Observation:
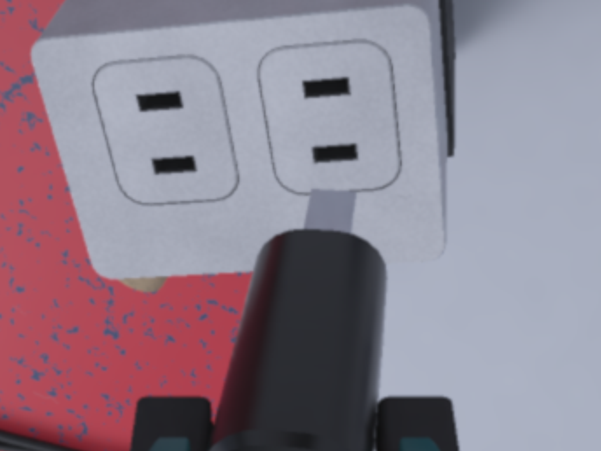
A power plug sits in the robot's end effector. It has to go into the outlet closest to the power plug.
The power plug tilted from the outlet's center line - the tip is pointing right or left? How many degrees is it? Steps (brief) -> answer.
Tip at (332, 232)
30 mm back along its center line: (311, 358)
If it were straight, that would be at (312, 362)
The difference has a component of 1.5 px left
At about 8.11 px/mm, that's 1.5 / 8.11 = 0.2 mm
Its tail end leans asin(0.2 / 30) = 0° that way
Answer: 0°
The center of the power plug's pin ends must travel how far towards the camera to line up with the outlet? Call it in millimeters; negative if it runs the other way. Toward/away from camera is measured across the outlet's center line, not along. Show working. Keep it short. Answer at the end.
Tip at (332, 232), outlet at (330, 121)
Gap along the axis ≈ 43.1 mm
Pushed straight in, it lands at (353, 98)
Its miss has a component of 25.8 px towards the camera
Scale that way ≈ 5.24 px/mm
Offset = 25.8 / 5.24 = 4.9 mm
Answer: -4.9
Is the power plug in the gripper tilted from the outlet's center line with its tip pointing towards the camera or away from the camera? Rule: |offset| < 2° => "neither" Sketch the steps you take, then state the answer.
If it were straight, the power plug would be seen about 33° from end-on
It's seen about 32° from end-on
Its tail end leans 33 - 32 = 1° towards the camera, so its tip points away from the camera
Answer: neither
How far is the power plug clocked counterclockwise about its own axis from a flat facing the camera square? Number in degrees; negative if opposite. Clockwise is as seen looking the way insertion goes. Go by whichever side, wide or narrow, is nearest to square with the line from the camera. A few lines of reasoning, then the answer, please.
Across its tip, its midline runs from (310, 230) to (354, 233)
Square to the camera, that would run from (311, 228) to (354, 235)
So it's rolled about 7° counterclockwise
Answer: 7
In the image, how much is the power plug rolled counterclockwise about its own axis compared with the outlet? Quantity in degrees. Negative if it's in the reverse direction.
-8
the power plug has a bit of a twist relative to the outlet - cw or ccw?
cw
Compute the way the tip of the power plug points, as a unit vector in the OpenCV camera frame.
[0.11, -0.61, 0.79]
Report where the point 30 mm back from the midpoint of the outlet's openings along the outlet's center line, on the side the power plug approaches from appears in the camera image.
(314, 210)
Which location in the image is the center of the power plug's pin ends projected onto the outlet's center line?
(306, 256)
